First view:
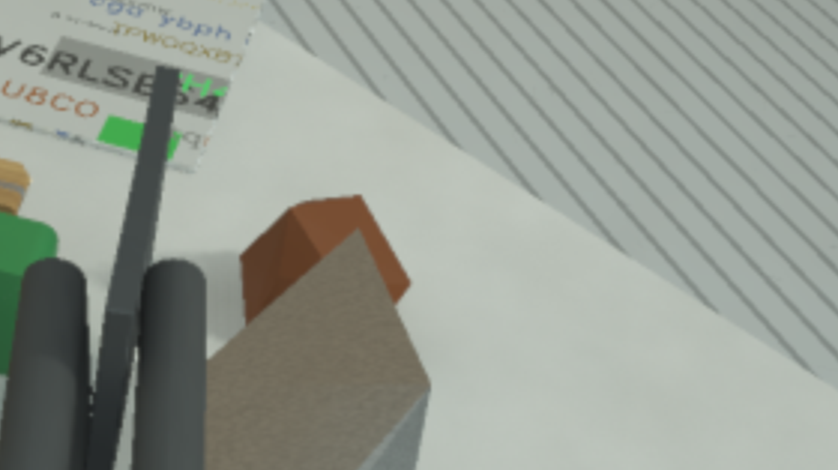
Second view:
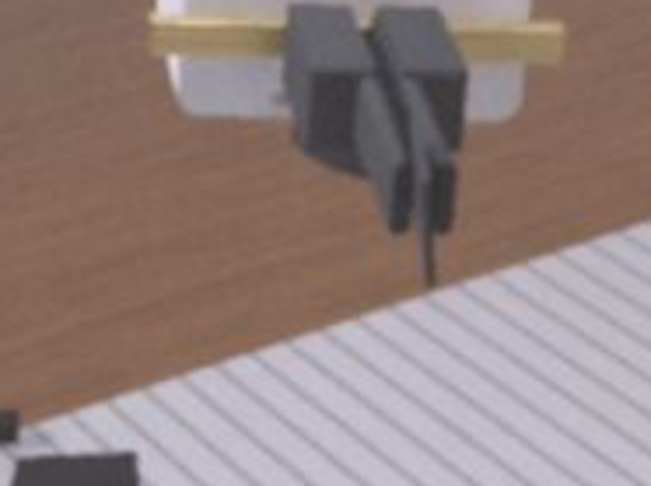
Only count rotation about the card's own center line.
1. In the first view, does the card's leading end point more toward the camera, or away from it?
Away

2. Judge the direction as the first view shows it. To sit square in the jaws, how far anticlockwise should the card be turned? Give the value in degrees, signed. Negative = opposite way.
7

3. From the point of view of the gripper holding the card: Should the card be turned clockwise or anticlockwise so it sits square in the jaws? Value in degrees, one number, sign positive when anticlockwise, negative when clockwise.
7
